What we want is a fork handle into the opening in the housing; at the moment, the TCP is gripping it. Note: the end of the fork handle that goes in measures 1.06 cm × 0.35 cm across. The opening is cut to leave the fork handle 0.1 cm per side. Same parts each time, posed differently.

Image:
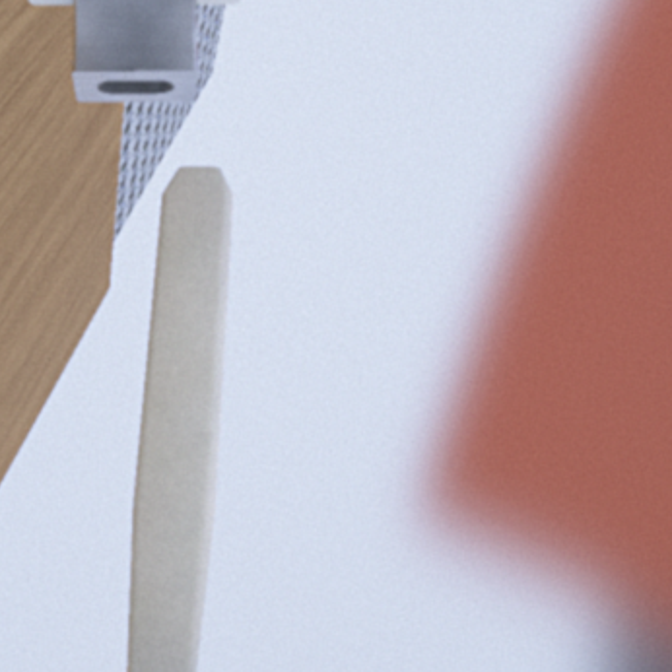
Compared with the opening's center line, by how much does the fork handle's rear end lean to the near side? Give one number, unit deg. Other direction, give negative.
0
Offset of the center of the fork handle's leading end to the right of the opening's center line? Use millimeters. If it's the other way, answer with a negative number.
9
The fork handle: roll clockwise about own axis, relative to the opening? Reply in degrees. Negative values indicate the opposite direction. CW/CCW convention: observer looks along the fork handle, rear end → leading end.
-18
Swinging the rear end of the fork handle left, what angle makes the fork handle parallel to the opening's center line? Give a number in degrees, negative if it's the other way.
-6
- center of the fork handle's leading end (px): (199, 168)
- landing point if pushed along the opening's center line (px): (195, 70)
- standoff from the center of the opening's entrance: 16 mm

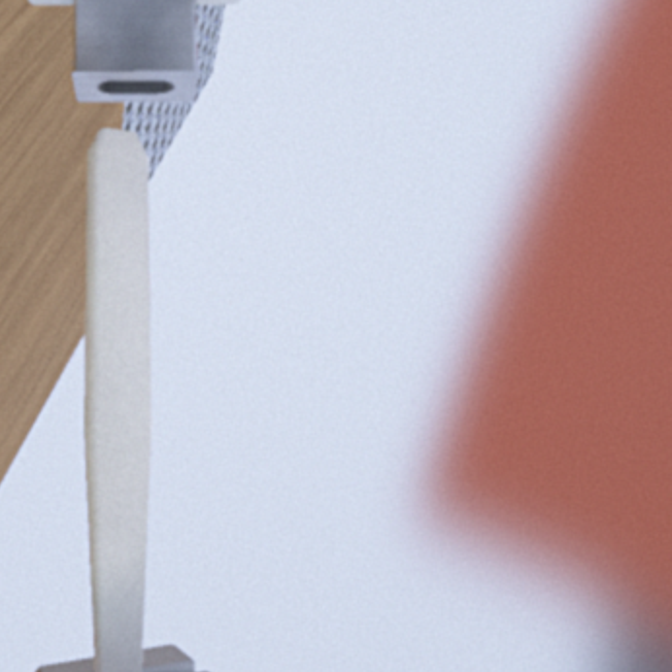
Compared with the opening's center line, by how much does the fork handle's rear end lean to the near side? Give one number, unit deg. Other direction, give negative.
-3
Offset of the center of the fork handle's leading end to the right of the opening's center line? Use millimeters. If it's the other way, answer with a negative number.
-3
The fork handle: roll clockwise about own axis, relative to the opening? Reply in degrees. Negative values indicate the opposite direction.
27
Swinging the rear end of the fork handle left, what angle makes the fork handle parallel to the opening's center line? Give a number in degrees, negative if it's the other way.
0
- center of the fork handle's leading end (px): (118, 131)
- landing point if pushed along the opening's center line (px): (118, 97)
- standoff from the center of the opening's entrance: 6 mm

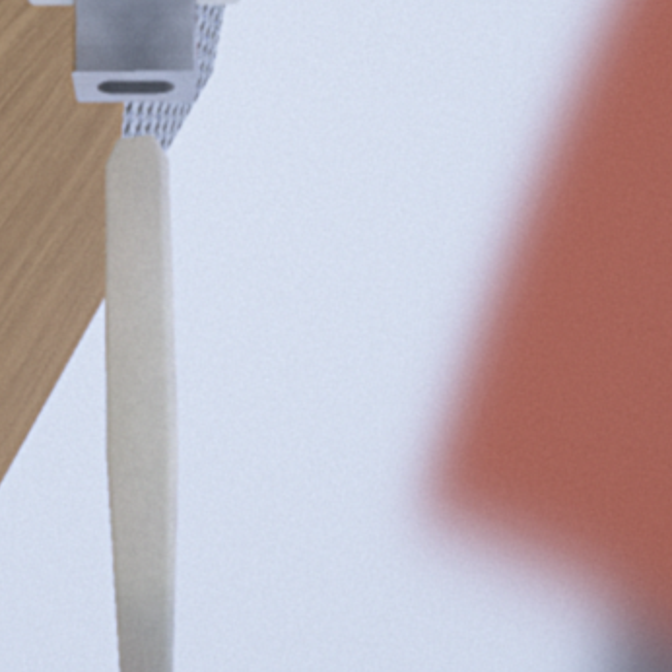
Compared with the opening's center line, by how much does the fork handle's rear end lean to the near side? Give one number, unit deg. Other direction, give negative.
-2
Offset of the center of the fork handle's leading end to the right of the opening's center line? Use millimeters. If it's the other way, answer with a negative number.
0
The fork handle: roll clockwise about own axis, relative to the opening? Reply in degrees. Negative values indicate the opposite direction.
-22
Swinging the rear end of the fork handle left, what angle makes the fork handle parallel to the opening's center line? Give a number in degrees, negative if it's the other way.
1
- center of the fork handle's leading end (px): (136, 138)
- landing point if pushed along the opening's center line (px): (135, 87)
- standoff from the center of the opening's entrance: 9 mm

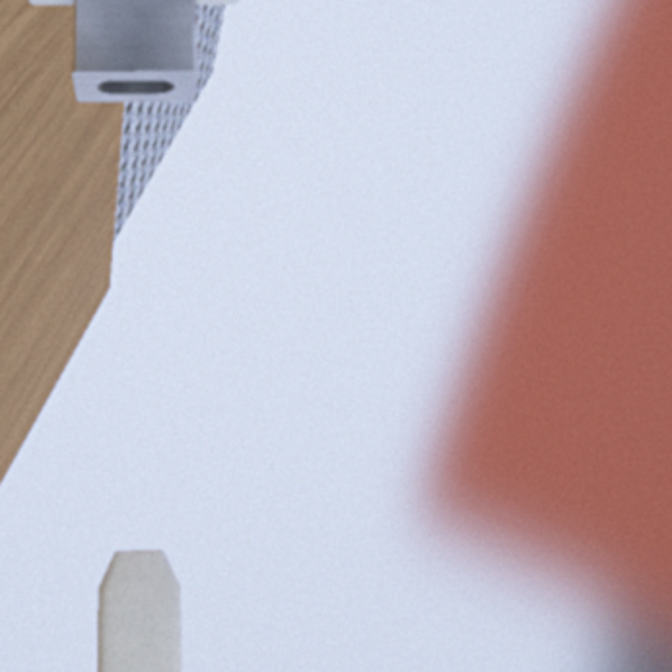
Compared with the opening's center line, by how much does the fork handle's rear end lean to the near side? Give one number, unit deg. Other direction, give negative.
0
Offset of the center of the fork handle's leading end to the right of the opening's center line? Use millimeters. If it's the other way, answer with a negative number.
0
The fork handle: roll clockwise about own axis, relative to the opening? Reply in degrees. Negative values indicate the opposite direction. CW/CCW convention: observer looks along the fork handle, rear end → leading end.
0
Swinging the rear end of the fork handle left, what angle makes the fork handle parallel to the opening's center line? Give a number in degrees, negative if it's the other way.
0
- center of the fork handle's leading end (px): (139, 551)
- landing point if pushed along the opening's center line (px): (135, 87)
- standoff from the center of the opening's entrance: 65 mm

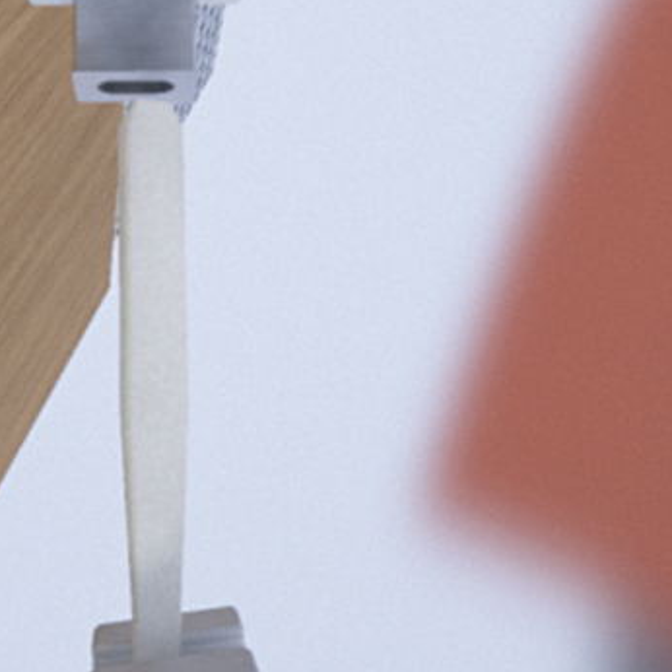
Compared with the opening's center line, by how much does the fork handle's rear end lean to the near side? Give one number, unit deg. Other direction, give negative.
-8
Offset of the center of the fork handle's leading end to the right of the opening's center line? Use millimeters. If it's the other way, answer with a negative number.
2
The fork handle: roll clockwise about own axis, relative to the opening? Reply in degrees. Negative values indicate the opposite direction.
21
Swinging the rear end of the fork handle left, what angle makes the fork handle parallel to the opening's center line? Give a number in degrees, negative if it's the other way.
0
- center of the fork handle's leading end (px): (151, 102)
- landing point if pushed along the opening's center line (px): (150, 83)
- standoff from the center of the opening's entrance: 3 mm

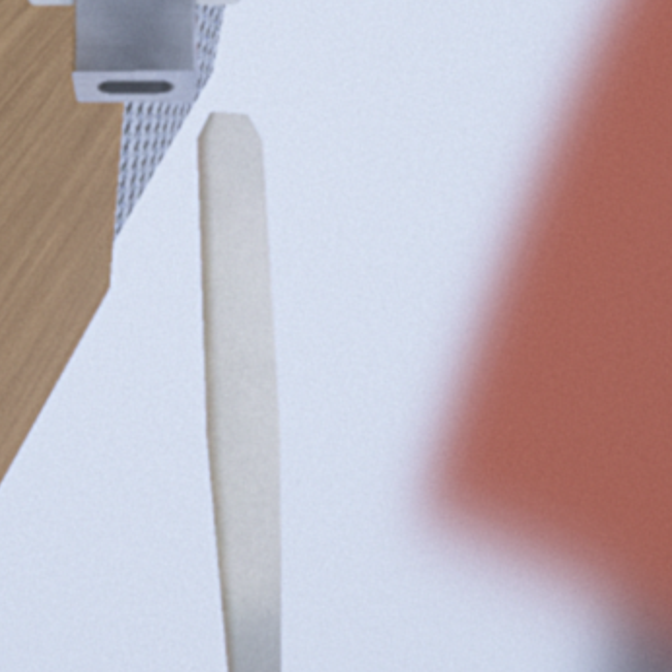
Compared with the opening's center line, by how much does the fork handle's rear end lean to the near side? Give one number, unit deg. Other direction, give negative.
-3
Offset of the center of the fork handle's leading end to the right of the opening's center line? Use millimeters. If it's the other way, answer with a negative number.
14
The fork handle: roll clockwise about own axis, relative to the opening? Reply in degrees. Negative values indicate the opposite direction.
19
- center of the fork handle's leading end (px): (229, 114)
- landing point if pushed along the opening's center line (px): (226, 71)
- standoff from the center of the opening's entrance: 7 mm

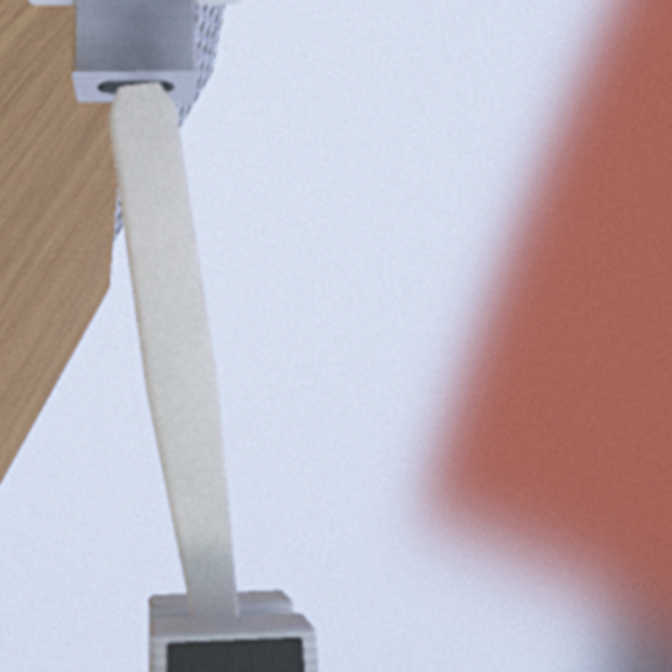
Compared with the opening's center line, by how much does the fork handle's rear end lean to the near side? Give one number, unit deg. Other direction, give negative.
-11
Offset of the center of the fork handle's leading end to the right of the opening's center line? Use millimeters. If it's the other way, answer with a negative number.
0
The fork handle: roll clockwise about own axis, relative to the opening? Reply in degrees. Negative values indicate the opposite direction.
0
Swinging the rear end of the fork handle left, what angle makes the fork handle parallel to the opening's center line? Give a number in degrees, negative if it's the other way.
8
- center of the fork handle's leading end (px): (138, 85)
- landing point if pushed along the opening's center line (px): (138, 76)
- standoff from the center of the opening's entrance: 2 mm

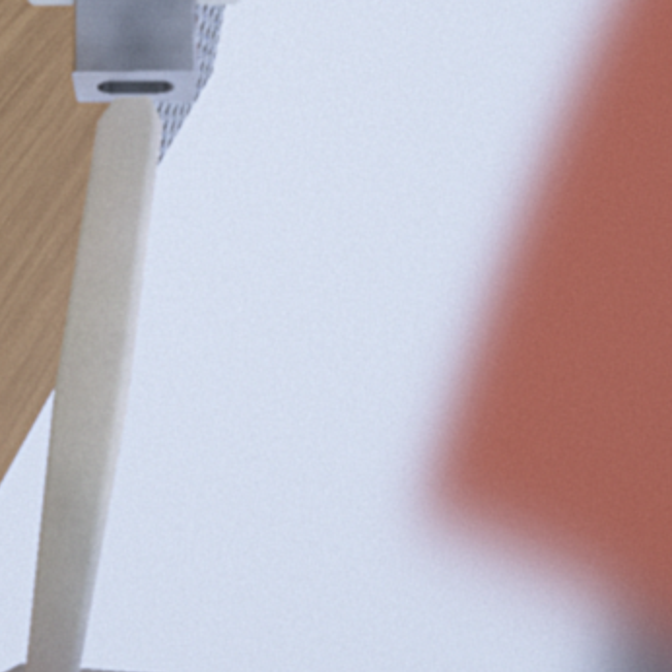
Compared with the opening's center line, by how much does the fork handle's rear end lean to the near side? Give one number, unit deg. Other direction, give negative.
2
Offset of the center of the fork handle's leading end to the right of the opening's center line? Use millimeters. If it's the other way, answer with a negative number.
0
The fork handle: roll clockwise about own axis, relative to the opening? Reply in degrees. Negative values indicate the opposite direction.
-21
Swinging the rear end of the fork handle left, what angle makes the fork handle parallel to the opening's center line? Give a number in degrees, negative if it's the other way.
-8
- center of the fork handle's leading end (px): (132, 100)
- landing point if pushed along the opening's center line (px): (132, 80)
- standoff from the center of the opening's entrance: 3 mm
